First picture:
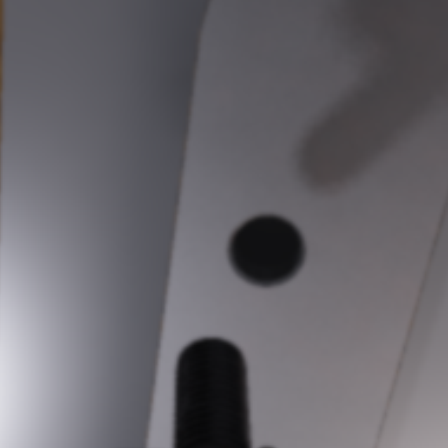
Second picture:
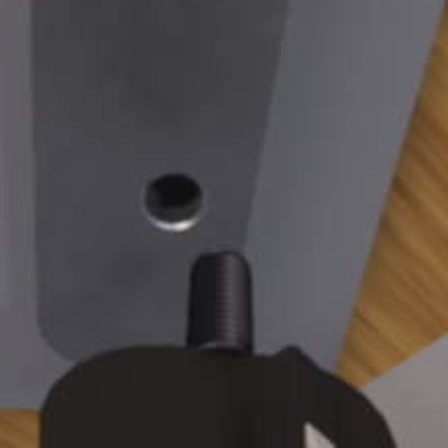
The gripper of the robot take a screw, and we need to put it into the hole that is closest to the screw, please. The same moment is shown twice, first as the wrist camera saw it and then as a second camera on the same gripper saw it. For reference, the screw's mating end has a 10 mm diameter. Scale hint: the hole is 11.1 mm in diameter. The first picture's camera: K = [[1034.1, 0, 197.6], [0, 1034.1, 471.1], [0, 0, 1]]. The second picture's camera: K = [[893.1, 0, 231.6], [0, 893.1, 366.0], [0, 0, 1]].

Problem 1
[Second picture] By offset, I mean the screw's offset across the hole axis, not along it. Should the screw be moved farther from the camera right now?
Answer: Yes
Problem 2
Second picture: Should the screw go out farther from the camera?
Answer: Yes
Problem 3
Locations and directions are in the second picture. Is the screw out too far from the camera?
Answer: No
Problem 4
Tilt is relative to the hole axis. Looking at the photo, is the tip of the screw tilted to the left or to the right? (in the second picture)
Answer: To the right.
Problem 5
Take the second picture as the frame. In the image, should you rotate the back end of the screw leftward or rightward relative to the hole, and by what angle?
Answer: Rightward, 5°
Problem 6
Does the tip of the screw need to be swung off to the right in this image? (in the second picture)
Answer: No.
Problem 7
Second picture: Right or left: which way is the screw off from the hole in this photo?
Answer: It's off to the right.
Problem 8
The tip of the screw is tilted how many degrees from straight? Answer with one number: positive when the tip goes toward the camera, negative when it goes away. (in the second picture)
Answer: -5°
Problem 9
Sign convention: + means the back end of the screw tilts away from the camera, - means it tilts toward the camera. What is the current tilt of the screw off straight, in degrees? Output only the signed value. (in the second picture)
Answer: -5
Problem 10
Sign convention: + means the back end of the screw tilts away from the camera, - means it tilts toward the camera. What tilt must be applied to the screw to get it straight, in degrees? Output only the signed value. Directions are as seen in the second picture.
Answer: +5
